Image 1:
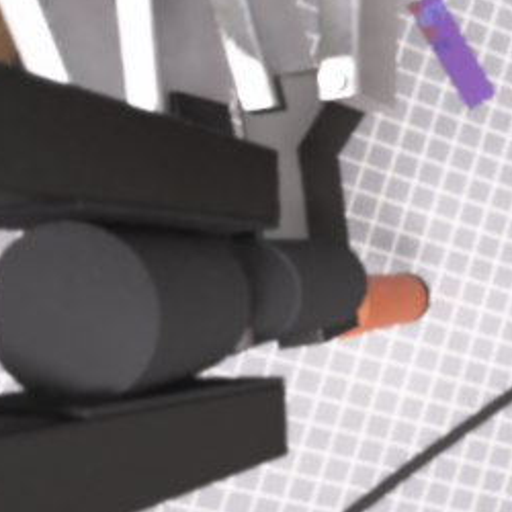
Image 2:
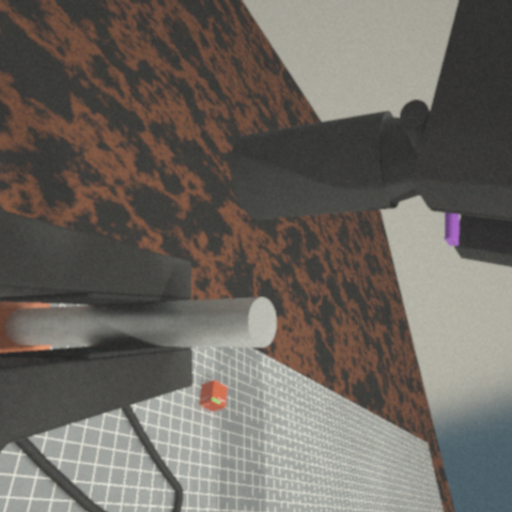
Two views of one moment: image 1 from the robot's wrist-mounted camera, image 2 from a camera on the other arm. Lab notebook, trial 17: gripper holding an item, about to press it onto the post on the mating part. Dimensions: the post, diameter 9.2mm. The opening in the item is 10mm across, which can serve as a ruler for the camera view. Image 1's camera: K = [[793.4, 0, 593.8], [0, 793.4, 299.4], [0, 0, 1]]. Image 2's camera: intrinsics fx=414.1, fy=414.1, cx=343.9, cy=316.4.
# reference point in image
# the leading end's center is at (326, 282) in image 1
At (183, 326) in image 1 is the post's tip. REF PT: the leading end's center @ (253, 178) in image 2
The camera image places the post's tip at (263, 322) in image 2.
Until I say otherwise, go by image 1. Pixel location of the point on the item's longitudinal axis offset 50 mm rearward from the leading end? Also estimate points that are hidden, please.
(124, 308)

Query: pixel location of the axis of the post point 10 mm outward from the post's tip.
(147, 331)

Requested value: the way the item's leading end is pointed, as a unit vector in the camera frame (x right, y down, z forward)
[0.07, -0.07, 1.00]

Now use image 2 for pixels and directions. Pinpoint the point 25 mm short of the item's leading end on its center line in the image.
(392, 161)

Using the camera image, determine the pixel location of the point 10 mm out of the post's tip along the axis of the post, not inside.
(311, 321)

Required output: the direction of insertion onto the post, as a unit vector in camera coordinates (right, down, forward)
[-0.92, 0.02, 0.38]

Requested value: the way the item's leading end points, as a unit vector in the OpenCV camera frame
[-0.93, -0.01, 0.36]

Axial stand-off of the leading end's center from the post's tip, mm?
1.0 mm

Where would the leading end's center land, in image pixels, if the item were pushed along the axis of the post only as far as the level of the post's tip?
(248, 179)

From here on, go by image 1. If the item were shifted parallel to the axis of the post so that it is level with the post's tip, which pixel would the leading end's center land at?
(328, 282)

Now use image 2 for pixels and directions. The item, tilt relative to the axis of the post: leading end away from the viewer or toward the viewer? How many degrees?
toward, 1°

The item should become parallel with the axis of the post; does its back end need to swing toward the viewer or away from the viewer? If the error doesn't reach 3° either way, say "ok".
ok

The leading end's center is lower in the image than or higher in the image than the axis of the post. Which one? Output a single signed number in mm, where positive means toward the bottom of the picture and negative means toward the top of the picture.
-25.5
